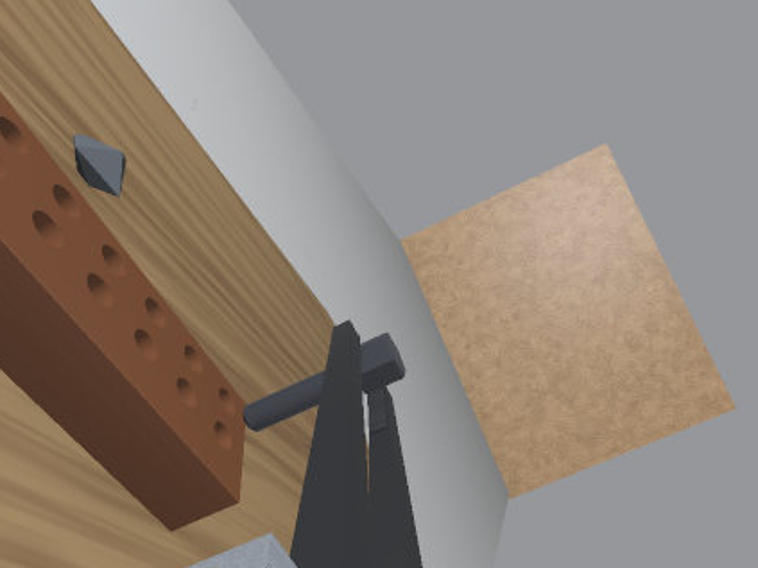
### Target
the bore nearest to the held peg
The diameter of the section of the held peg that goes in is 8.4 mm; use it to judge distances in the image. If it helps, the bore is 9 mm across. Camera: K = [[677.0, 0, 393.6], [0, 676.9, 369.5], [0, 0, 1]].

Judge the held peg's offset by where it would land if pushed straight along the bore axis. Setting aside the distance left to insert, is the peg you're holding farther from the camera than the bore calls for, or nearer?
Farther
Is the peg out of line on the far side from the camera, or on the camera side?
On the far side from the camera, 2.9 mm.
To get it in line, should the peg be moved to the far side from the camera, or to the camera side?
To the camera side, 2.9 mm.
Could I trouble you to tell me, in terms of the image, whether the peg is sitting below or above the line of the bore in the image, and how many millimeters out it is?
Above, 1.2 mm
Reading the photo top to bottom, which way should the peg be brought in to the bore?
Toward the bottom
